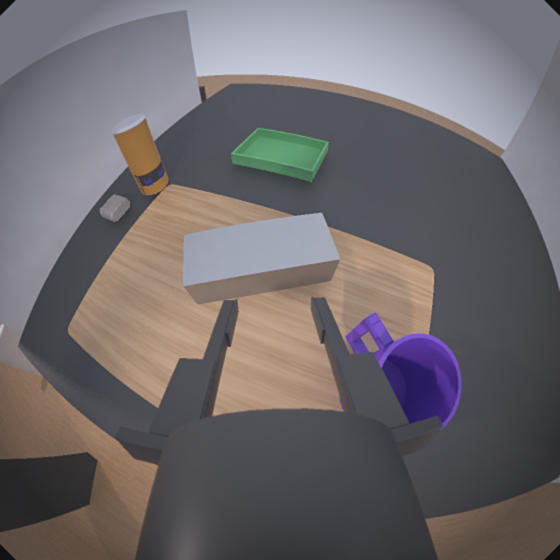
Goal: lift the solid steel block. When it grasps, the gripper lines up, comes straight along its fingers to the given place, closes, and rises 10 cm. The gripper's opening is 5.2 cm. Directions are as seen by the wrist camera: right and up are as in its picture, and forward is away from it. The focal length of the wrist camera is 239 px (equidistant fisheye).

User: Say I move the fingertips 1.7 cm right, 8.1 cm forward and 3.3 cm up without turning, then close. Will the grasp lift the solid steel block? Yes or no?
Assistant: No
